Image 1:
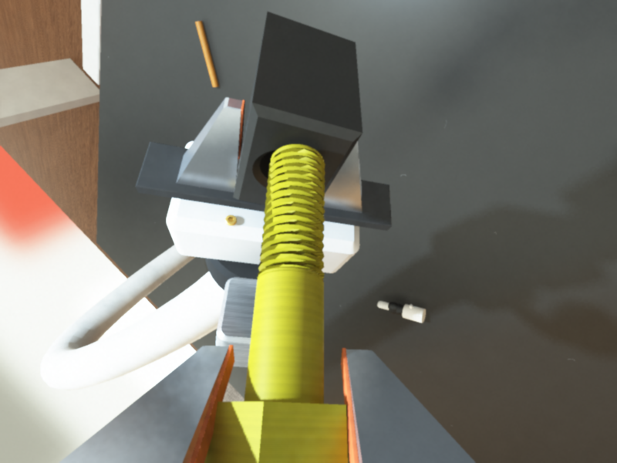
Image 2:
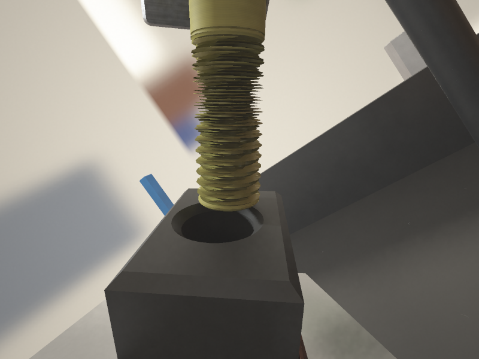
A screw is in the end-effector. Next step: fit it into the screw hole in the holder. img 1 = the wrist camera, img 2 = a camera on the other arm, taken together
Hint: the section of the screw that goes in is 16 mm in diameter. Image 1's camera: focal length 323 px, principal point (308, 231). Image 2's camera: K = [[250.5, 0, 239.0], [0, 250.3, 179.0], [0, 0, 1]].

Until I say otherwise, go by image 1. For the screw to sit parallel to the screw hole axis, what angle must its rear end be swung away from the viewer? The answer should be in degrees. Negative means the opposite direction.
0
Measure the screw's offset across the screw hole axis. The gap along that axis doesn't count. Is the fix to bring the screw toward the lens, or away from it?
Away from the lens, 7.1 mm.
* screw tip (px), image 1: (297, 162)
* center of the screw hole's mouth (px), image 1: (286, 173)
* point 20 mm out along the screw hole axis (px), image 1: (281, 229)
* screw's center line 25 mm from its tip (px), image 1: (293, 238)
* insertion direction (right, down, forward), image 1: [0.03, -0.87, 0.49]
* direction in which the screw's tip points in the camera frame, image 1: [0.03, -0.87, 0.49]
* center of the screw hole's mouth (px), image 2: (218, 218)
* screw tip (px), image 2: (228, 199)
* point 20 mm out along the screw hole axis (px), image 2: (216, 129)
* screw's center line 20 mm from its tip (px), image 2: (228, 119)
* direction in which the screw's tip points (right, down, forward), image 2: [-0.01, 0.95, 0.31]
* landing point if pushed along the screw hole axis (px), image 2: (229, 205)
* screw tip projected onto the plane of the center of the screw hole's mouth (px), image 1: (297, 158)
